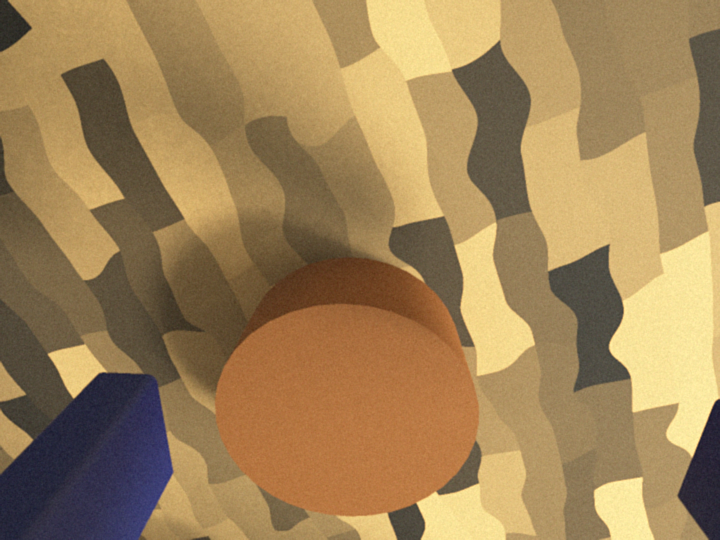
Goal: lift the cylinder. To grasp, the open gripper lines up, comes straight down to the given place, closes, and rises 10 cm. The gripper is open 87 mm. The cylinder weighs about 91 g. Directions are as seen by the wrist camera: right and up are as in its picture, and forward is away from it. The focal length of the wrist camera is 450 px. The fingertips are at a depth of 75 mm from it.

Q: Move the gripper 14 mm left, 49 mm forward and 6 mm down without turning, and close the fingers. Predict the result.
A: It's held firmly, and lifts cleanly.

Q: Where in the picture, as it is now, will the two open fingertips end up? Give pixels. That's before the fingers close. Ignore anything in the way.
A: (193, 387) and (509, 400)

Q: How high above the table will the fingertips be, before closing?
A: 18 mm

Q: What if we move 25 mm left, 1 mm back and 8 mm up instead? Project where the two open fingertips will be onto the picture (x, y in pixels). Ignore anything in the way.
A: (14, 378) and (542, 399)

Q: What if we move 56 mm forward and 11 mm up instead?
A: (248, 324) and (549, 335)
